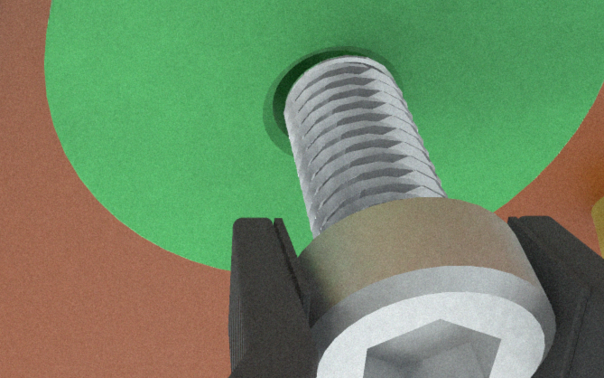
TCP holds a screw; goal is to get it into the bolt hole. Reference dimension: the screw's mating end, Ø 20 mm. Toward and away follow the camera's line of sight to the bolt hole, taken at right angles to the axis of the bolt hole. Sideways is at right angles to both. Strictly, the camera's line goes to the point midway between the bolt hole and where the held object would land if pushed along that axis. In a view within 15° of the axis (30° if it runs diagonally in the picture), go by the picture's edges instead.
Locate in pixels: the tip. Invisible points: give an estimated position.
(340, 102)

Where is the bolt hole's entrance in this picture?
(333, 107)

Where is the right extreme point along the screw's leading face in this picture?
(392, 84)

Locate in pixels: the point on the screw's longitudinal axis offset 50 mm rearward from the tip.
(416, 331)

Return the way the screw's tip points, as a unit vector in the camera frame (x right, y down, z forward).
[-0.04, -0.66, 0.75]

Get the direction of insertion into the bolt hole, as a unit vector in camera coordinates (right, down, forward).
[-0.04, -0.66, 0.75]

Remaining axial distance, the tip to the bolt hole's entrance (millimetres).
2.8 mm

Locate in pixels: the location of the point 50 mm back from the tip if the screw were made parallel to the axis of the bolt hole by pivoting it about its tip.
(416, 331)

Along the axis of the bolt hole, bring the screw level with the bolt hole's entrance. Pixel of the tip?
(337, 92)

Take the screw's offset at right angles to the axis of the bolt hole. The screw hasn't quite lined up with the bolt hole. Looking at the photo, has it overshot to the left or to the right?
It has overshot to the right.

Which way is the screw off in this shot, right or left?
It's off to the right.

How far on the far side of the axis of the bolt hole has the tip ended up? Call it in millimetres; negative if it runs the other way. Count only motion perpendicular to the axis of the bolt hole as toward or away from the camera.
-2.8

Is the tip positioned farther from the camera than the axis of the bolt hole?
no
